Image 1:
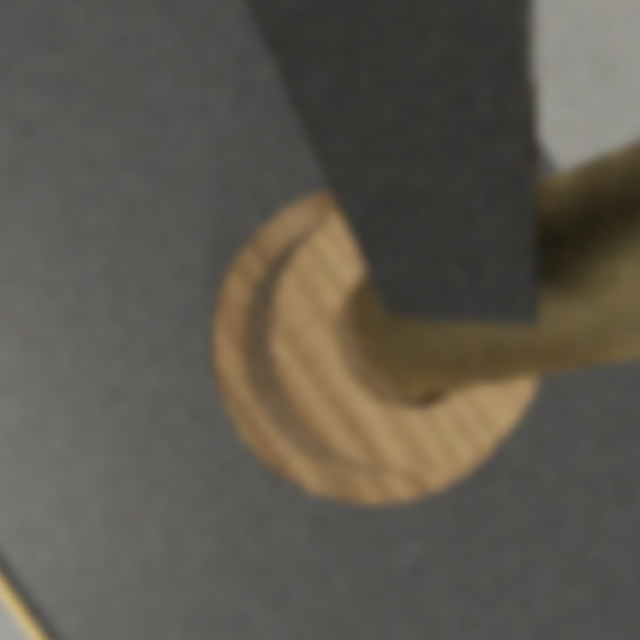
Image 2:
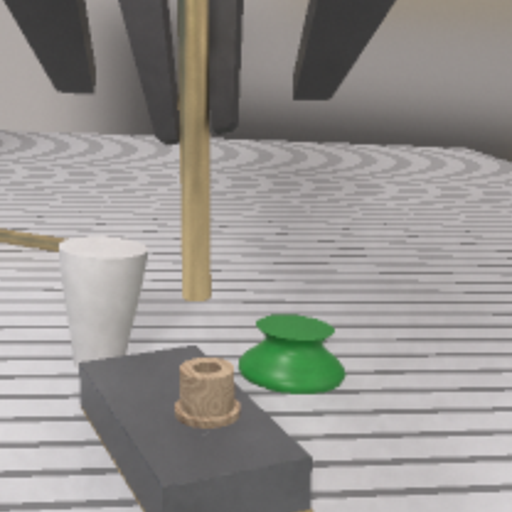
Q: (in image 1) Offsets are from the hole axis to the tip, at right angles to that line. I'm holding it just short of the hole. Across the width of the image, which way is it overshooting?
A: To the left.
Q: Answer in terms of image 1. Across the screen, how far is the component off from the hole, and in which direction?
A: 3.3 mm to the left
